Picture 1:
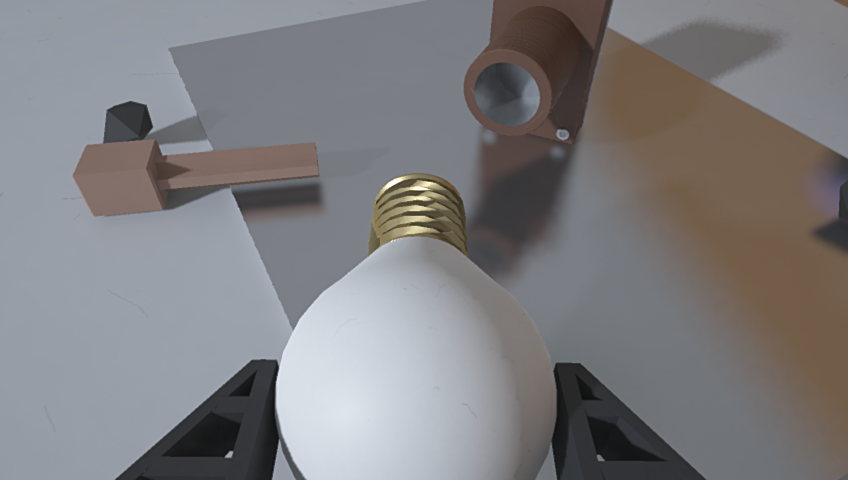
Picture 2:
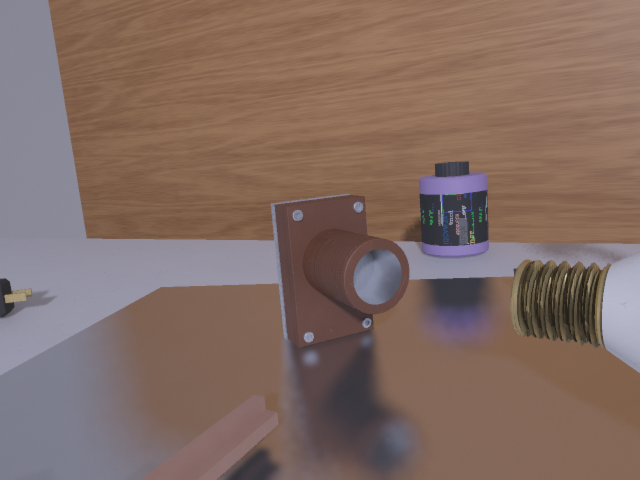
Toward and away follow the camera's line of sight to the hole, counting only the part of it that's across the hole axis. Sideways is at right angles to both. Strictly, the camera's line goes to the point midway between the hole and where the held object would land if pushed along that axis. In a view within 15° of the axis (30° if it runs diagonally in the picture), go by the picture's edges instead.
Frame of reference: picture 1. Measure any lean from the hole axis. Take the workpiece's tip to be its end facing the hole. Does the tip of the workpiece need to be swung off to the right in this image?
Yes.
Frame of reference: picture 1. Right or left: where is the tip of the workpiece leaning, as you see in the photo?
left
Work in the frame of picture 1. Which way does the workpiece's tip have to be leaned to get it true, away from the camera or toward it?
Toward
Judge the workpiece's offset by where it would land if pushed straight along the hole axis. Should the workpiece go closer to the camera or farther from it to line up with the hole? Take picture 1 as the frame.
Farther
